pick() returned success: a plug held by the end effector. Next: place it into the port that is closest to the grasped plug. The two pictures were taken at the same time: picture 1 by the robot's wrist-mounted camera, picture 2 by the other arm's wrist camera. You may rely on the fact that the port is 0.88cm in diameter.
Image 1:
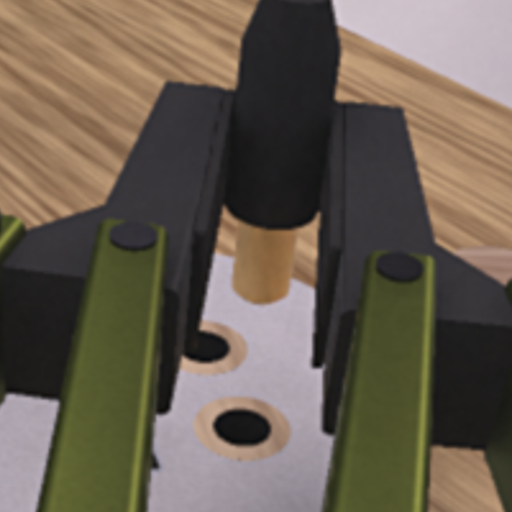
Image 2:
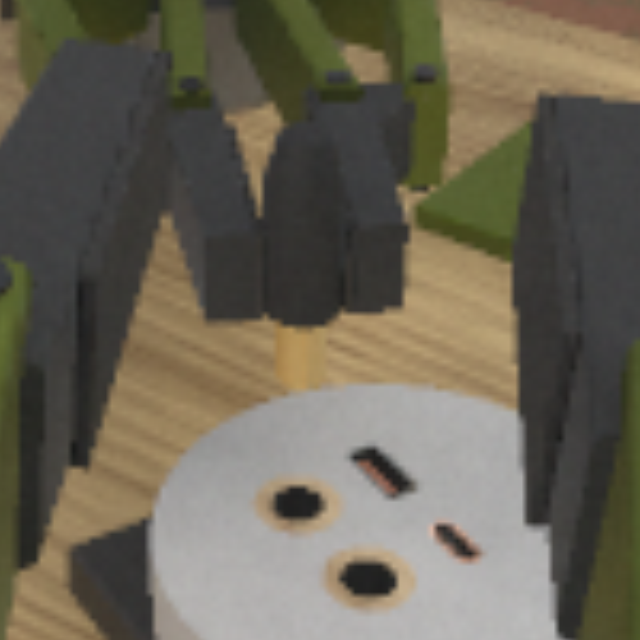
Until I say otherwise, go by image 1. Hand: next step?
It's lined up and straight, so guide it straight in.
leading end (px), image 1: [259, 293]
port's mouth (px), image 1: [242, 427]
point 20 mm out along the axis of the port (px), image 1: [256, 320]
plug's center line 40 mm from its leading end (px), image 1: [294, 20]
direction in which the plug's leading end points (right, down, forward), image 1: [-0.08, 0.89, 0.45]
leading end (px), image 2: [301, 380]
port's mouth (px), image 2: [298, 504]
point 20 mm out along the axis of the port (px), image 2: [300, 404]
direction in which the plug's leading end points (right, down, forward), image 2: [0.01, 0.88, 0.48]
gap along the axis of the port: 24.7 mm
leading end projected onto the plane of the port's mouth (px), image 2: [297, 503]
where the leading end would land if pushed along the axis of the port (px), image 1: [241, 428]
